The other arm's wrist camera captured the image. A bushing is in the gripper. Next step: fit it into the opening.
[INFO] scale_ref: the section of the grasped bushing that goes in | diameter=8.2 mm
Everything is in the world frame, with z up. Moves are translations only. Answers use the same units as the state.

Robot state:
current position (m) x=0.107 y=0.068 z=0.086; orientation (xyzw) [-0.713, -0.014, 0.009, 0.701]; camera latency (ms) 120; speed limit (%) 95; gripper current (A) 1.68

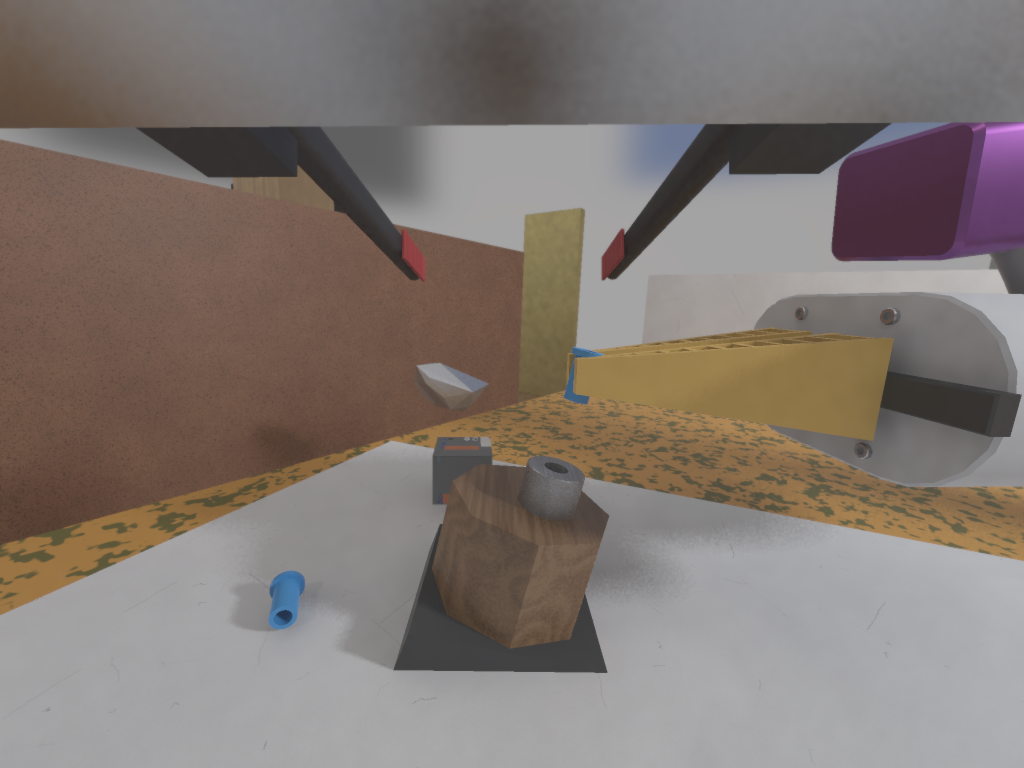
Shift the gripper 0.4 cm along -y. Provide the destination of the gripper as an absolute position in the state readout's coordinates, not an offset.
x=0.107 y=0.064 z=0.086
